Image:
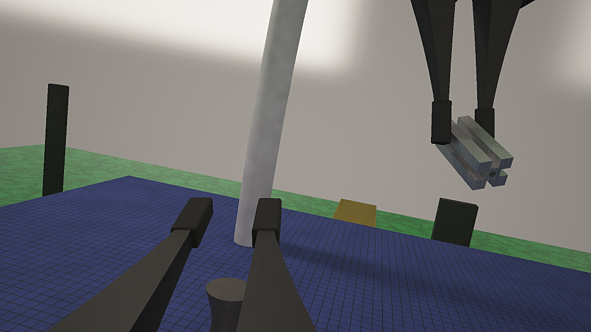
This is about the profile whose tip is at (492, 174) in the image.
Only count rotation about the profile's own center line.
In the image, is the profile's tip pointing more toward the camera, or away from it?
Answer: Toward
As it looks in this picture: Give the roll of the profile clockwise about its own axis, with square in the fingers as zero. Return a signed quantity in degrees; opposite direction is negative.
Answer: -18.3
